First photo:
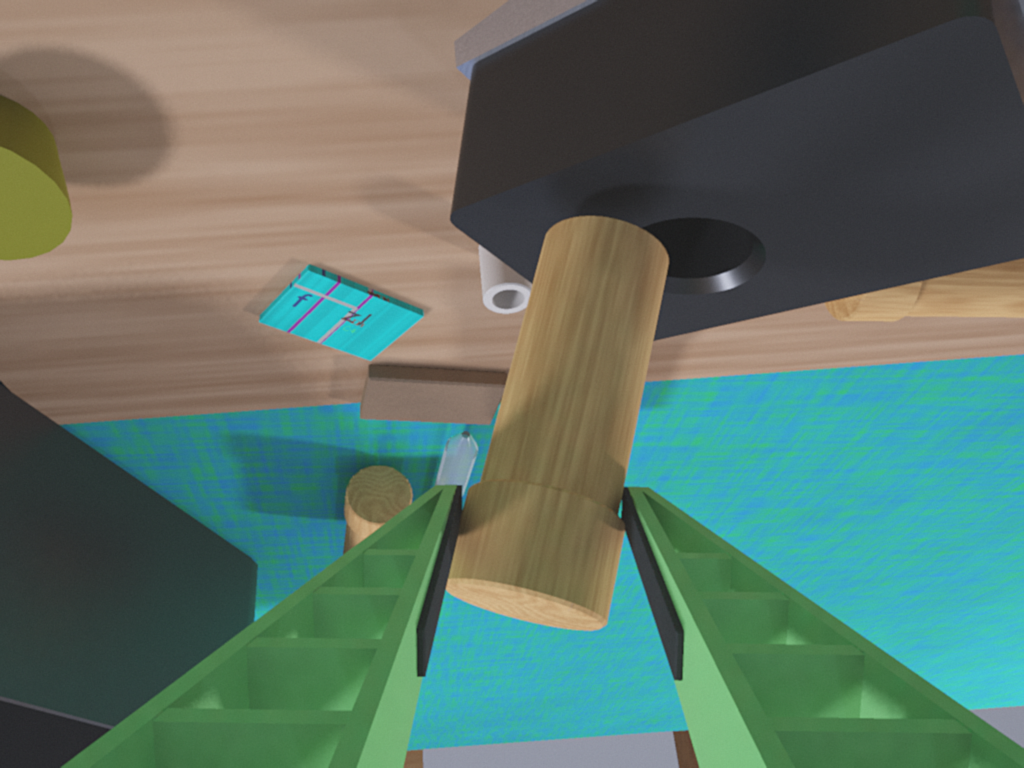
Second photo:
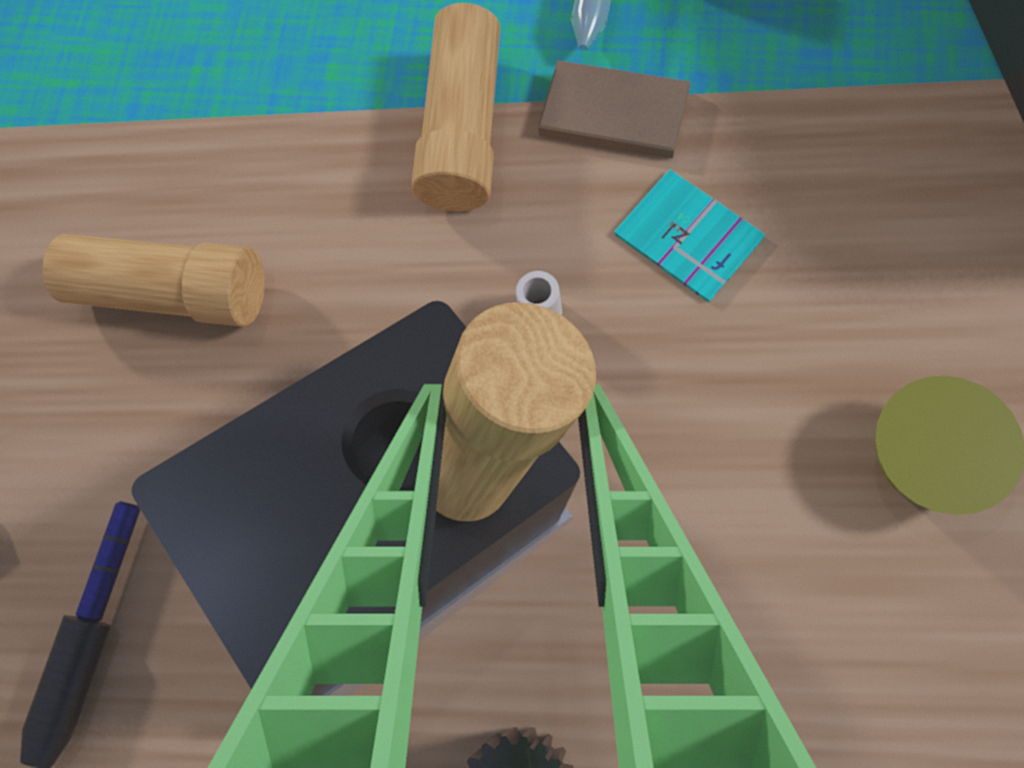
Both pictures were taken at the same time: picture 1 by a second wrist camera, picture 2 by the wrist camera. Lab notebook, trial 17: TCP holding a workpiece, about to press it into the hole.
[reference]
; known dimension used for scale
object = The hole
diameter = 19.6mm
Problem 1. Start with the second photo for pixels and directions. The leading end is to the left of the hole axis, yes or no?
no
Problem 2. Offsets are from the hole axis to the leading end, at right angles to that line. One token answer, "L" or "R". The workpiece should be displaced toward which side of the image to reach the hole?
L
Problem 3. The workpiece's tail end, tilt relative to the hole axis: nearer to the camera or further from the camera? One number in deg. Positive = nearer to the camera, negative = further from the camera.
1
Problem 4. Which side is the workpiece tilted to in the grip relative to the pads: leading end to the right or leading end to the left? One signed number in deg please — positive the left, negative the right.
13
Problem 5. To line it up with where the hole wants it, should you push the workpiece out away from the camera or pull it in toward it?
Push out
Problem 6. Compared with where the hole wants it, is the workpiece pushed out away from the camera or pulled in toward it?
Pulled in
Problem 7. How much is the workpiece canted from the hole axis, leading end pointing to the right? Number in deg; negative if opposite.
-8
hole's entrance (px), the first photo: (690, 258)
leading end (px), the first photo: (605, 254)
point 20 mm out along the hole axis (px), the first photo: (687, 371)
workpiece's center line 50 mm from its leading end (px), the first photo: (529, 582)
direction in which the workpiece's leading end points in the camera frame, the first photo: [0.24, -0.89, 0.38]
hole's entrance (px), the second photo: (397, 439)
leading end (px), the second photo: (464, 475)
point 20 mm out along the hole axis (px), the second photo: (394, 401)
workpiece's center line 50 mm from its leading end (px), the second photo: (522, 373)
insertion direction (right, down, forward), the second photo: [-0.08, 0.42, 0.90]
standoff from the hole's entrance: 6.3 mm
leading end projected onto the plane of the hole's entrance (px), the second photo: (463, 485)
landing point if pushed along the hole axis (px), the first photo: (608, 218)
